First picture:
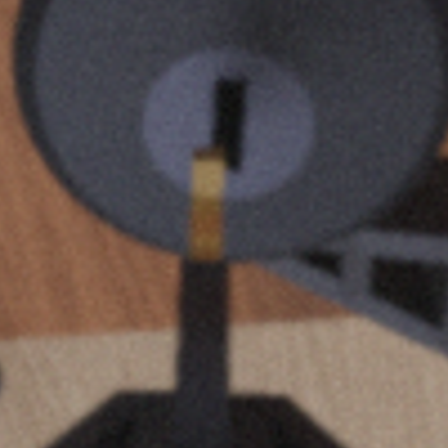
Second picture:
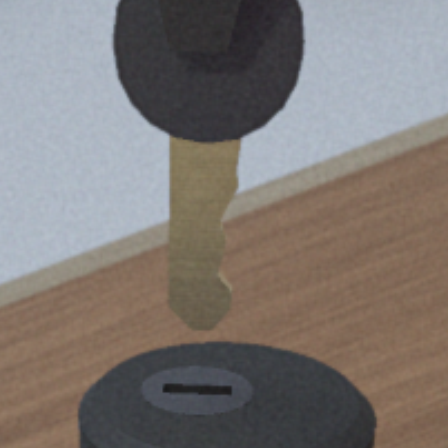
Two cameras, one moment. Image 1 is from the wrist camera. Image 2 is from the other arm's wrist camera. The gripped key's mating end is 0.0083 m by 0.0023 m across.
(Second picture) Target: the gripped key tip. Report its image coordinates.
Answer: x=201, y=327

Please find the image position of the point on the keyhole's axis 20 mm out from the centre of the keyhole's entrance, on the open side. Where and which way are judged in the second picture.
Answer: x=200, y=237

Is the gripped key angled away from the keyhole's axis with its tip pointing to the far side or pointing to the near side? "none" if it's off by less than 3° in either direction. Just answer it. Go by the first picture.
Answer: none

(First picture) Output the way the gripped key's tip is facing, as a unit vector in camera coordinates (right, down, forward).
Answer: [0.02, -0.57, 0.82]

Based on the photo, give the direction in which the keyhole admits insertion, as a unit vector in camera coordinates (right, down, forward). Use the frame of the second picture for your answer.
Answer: [-0.02, 0.88, 0.47]

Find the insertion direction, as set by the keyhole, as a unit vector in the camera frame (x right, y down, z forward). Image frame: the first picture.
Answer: [0.02, -0.57, 0.82]

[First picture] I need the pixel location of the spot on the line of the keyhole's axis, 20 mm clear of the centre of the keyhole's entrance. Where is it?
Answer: x=227, y=252

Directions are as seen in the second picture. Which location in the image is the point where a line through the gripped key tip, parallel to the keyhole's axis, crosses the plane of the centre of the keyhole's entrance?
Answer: x=200, y=384

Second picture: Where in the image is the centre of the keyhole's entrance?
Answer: x=197, y=389

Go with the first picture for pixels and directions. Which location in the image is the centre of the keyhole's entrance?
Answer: x=228, y=125

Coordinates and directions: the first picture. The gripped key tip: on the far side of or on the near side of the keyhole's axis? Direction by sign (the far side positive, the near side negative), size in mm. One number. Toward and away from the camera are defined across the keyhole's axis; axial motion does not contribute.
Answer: -0.4

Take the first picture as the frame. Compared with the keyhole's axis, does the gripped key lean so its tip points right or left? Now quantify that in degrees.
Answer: 0.0°

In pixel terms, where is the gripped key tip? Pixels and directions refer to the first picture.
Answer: x=208, y=168

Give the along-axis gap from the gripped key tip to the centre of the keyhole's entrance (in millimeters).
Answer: 8.0 mm

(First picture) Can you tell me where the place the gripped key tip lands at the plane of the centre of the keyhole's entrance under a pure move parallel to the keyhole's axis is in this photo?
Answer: x=209, y=120

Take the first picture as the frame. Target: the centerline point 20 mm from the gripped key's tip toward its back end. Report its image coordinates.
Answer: x=204, y=306

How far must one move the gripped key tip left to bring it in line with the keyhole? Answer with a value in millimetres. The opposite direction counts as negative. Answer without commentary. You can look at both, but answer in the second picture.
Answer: 0.4
